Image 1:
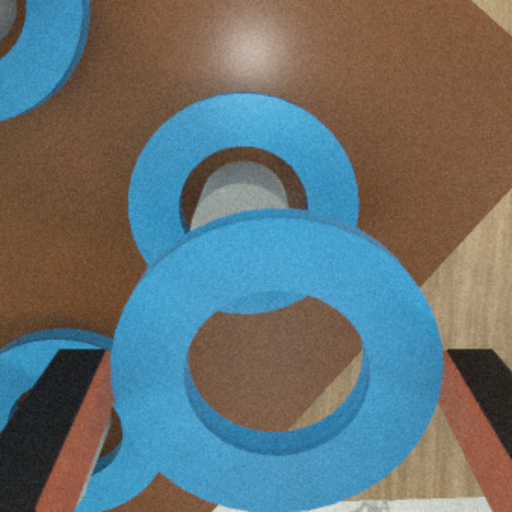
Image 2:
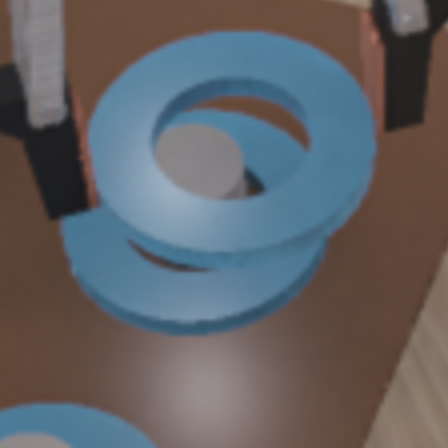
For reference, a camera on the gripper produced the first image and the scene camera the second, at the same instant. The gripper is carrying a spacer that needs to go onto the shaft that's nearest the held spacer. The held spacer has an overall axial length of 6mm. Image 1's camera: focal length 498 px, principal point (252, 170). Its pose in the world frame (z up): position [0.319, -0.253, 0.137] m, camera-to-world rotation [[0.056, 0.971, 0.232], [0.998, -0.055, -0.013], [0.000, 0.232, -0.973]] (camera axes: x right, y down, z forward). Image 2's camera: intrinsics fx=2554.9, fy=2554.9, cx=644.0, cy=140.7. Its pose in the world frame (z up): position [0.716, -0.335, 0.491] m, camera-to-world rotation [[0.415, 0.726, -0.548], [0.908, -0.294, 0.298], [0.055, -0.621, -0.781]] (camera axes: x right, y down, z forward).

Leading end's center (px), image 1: (275, 356)
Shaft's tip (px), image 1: (242, 233)
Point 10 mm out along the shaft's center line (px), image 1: (241, 250)
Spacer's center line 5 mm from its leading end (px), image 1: (276, 372)
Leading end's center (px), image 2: (233, 155)
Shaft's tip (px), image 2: (189, 165)
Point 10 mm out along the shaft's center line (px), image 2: (186, 137)
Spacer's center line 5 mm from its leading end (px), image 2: (231, 141)
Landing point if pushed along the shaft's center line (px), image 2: (240, 215)
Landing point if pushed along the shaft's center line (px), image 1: (271, 302)
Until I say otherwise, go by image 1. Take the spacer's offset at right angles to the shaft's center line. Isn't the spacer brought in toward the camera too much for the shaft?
No
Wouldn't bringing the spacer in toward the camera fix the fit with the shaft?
Yes
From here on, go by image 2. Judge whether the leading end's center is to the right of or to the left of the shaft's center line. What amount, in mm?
9.8 mm right
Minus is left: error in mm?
9.8 mm
